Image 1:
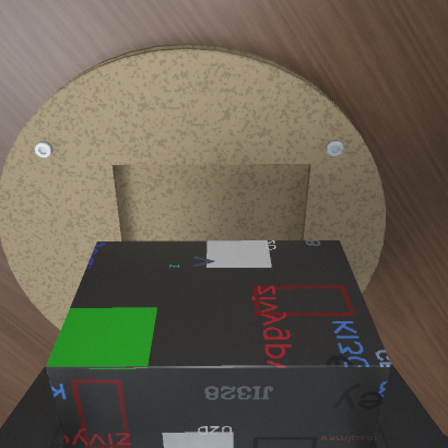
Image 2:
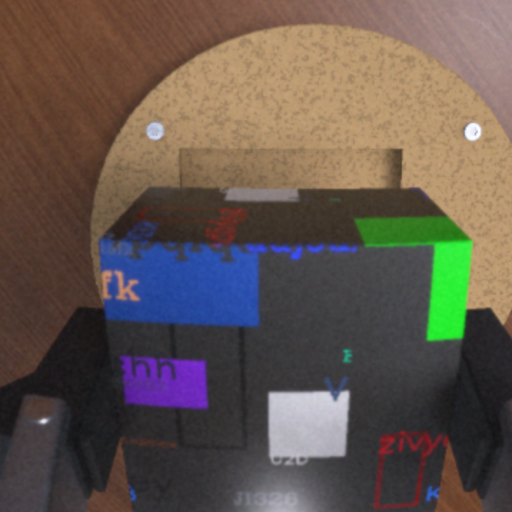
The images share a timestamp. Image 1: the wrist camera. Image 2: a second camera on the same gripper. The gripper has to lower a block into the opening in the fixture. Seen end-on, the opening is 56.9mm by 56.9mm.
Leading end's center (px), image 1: [218, 329]
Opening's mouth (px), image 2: [290, 255]
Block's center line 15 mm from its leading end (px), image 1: [219, 380]
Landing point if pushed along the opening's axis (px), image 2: [283, 255]
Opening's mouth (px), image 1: [212, 246]
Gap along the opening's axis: 35 mm

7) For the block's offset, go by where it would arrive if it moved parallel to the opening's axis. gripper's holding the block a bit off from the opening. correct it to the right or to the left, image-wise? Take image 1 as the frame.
to the left

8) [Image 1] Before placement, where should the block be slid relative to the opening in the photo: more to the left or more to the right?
It should be slid more to the left.
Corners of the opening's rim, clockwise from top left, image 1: [112, 164], [310, 163], [295, 313], [130, 314]
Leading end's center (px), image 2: [283, 312]
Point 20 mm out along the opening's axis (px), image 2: [291, 285]
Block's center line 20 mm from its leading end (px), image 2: [284, 361]

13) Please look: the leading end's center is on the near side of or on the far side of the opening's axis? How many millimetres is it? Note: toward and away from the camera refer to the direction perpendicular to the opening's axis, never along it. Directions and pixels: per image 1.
0 mm
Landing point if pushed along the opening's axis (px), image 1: [218, 246]

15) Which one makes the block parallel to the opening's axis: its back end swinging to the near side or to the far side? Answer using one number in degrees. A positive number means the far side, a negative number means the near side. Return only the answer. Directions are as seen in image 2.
0

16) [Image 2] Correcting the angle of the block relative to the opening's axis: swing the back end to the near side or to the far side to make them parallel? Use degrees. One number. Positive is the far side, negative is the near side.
0
